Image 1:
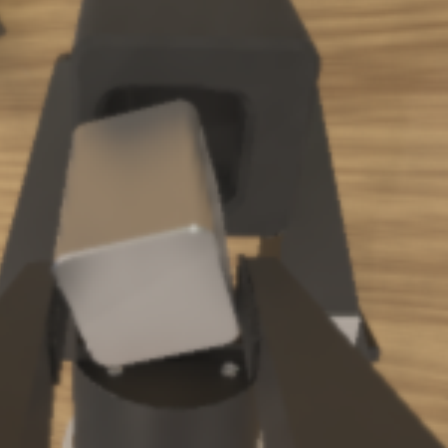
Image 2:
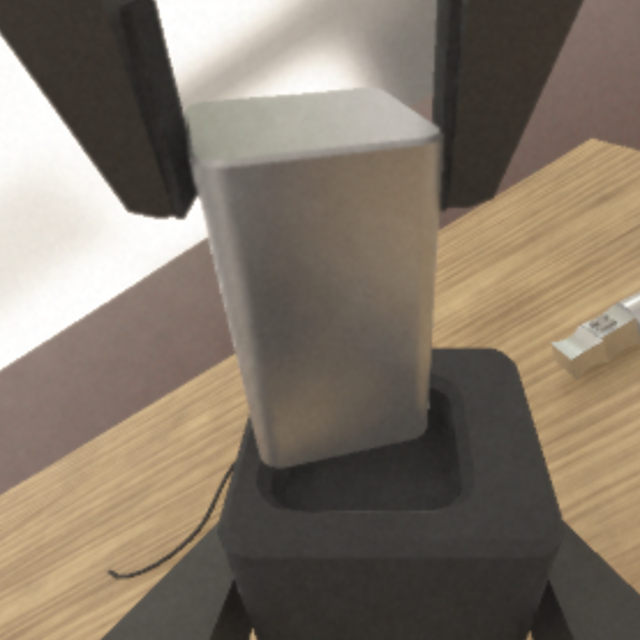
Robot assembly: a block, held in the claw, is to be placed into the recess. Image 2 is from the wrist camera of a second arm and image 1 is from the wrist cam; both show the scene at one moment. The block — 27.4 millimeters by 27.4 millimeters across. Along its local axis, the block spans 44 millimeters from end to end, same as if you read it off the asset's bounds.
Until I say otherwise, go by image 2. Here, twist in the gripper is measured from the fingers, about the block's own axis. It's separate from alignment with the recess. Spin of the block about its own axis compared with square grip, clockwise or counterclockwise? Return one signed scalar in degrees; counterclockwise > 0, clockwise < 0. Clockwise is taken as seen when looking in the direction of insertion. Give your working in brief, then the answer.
Across its tip, its midline runs from [255, 417] to [403, 387]
Square in the fingers, that would run from [255, 404] to [406, 398]
So it's rolled about 14° counterclockwise
Answer: 14
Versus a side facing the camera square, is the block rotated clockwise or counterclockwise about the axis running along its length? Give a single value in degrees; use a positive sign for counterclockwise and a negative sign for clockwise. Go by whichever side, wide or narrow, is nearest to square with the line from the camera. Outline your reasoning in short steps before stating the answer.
Across its tip, its midline runs from [255, 417] to [403, 387]
Square to the camera, that would run from [255, 409] to [406, 394]
So it's rolled about 9° counterclockwise
Answer: 9
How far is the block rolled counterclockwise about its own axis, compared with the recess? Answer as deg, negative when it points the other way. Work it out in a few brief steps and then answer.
Across its tip, its midline runs from [255, 417] to [403, 387]
Matched to the recess, that would run from [256, 402] to [407, 401]
So it's rolled about 17° counterclockwise
Answer: 17
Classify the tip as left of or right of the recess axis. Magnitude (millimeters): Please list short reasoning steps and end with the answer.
Tip at [331, 401], recess at [367, 433]
Gap along the axis ≈ 6.0 mm
Pushed straight in, it lands at [334, 427]
Its miss has a component of 32.6 px left
Scale that way ≈ 5.53 px/mm
Offset = 32.6 / 5.53 = 5.9 mm
Answer: Left, 5.9 mm
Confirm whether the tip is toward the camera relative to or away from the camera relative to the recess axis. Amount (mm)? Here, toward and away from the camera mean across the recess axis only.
Away, 2.2 mm
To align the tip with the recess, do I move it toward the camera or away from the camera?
Toward
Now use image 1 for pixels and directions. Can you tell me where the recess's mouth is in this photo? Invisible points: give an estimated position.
[173, 156]
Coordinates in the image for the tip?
[147, 163]
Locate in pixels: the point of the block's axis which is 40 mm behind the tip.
[149, 287]
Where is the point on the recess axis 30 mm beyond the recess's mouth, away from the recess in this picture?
[179, 237]
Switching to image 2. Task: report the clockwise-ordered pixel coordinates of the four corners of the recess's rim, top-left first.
[289, 379], [449, 378], [467, 502], [263, 503]
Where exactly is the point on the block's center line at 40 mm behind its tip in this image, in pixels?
[306, 153]
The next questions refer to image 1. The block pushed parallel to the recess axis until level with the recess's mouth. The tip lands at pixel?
[146, 149]
